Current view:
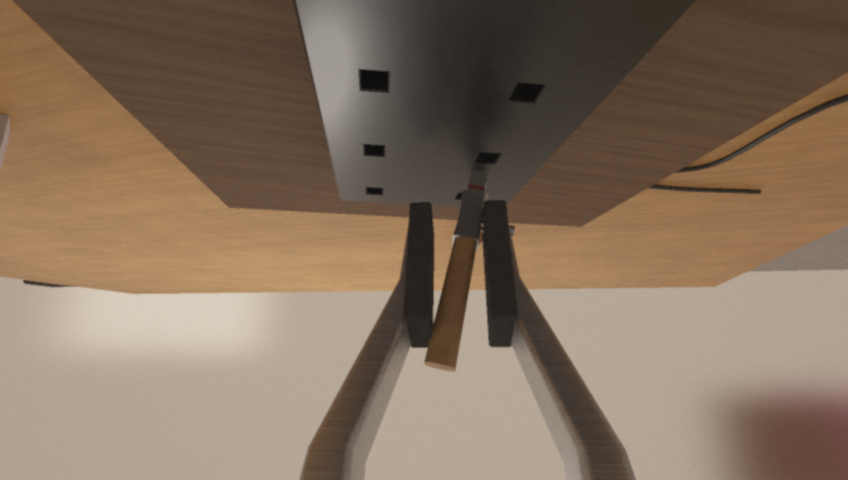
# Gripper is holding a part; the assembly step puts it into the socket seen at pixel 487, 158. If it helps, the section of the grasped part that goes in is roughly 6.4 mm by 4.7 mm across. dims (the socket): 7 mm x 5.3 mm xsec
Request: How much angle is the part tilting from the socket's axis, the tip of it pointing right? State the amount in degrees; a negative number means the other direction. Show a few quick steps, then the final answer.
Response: Tip at (479, 177)
50 mm back along its center line: (444, 346)
If it were straight, that would be at (479, 354)
The difference has a component of 33.8 px left
At about 3.9 px/mm, that's 33.8 / 3.9 = 8.7 mm
Its tail end leans asin(8.7 / 50) = 10° that way, so its tip points right
Final answer: 10
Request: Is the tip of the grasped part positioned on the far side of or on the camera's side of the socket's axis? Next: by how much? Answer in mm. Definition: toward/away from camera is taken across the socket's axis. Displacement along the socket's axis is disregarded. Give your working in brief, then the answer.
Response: Tip at (479, 177), socket at (487, 158)
Gap along the axis ≈ 1.1 mm
Pushed straight in, it lands at (479, 173)
Its miss has a component of 15.0 px away from the camera
Scale that way ≈ 1.38 px/mm
Offset = 15.0 / 1.38 = 10.9 mm
Final answer: 10.9 mm to the far side
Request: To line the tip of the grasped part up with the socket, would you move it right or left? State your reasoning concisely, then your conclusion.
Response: Tip at (479, 177), socket at (487, 158)
Gap along the axis ≈ 1.1 mm
Pushed straight in, it lands at (479, 173)
Its miss has a component of 8.7 px left
Scale that way ≈ 3.61 px/mm
Offset = 8.7 / 3.61 = 2.4 mm
Final answer: right
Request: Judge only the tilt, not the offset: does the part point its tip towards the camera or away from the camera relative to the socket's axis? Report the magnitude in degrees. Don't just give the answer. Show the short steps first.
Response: If it were straight, the part would be seen about 69° from end-on
It's seen about 58° from end-on
Its tail end leans 69 - 58 = 11° towards the camera, so its tip points away from the camera
Final answer: 11° away
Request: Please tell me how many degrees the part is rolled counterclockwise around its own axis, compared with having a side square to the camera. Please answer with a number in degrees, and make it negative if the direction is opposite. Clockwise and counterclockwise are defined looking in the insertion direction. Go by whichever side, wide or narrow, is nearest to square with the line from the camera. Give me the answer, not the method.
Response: 3
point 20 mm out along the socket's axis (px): (488, 230)
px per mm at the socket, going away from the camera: 1.5
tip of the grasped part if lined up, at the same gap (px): (487, 162)
